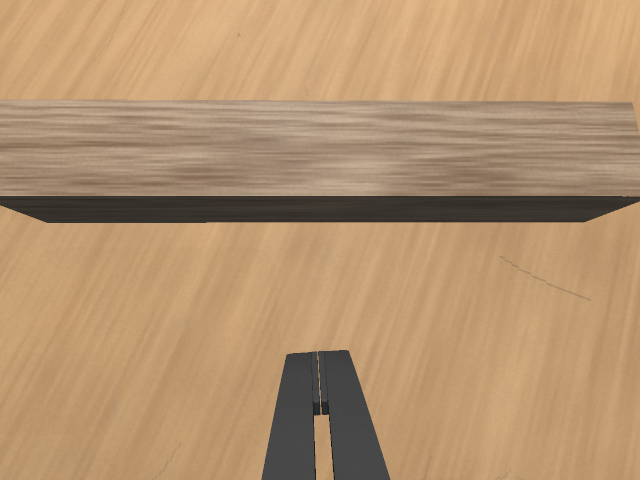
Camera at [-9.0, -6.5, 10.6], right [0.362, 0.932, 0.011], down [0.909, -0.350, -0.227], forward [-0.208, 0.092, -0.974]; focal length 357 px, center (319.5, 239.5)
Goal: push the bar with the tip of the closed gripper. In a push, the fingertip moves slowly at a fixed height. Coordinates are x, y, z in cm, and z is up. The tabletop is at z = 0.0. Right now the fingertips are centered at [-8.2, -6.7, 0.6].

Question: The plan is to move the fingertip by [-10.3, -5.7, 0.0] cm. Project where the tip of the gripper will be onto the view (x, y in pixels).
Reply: [27, 105]

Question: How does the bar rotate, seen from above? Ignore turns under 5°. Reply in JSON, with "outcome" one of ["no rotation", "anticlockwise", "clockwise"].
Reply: {"outcome": "clockwise"}
